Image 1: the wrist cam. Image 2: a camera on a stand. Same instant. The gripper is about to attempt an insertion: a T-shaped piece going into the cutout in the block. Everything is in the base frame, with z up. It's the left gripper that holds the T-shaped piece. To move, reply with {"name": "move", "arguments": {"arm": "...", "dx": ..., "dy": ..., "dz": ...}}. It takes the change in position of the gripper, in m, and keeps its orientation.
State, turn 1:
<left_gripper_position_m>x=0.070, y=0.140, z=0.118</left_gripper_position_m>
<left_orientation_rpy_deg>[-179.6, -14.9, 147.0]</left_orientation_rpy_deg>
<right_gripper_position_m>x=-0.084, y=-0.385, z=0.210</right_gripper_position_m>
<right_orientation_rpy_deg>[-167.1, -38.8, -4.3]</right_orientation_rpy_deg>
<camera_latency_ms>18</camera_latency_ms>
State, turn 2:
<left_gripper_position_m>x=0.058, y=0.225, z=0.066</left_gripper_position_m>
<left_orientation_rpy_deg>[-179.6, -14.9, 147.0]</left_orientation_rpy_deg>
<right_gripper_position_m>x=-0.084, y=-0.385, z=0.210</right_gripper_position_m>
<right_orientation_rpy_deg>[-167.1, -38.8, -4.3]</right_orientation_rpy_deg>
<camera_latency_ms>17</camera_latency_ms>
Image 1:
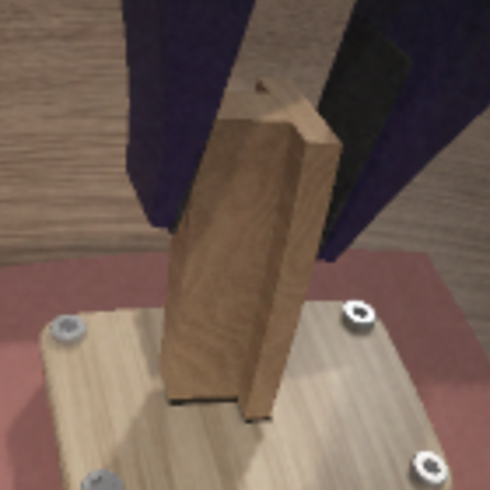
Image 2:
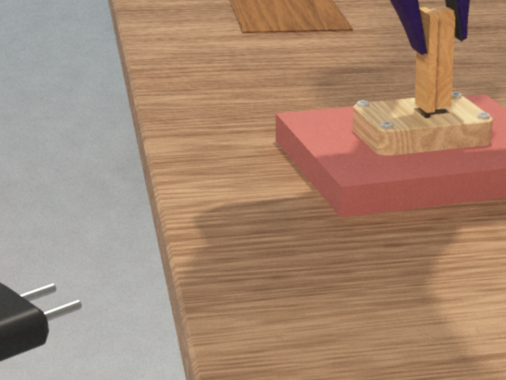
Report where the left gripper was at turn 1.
x=0.070, y=0.140, z=0.118
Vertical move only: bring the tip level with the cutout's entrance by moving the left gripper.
{"name": "move", "arguments": {"arm": "left", "dx": 0.000, "dy": 0.000, "dz": -0.003}}
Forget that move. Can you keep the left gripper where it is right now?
{"name": "move", "arguments": {"arm": "left", "dx": 0.000, "dy": 0.000, "dz": 0.000}}
